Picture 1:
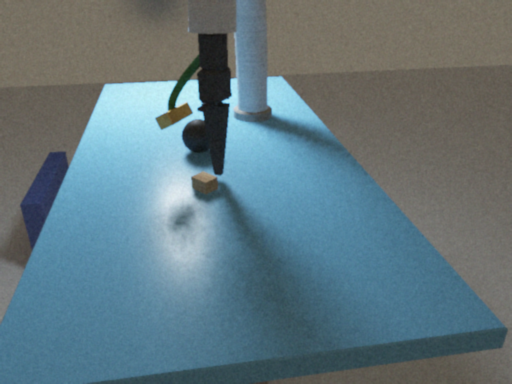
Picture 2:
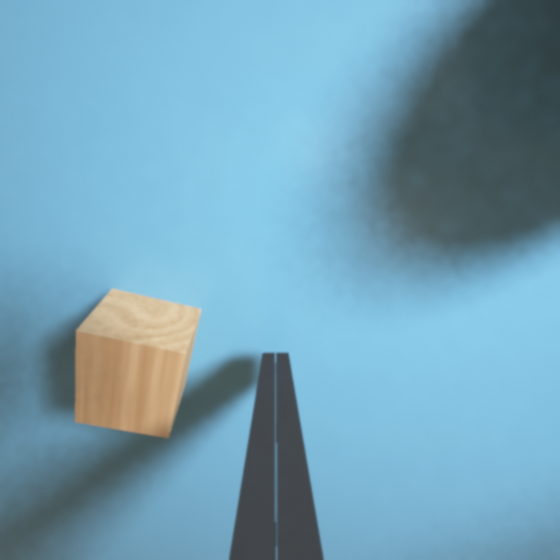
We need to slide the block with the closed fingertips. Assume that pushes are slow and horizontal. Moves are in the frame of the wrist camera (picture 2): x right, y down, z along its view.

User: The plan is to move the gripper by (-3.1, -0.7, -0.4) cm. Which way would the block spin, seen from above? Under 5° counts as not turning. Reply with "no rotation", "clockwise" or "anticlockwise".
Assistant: anticlockwise

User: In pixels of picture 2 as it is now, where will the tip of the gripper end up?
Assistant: (172, 347)

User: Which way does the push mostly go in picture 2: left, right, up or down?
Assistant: left

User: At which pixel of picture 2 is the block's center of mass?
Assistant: (140, 363)

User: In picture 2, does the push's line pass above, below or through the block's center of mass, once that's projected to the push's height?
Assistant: Above it
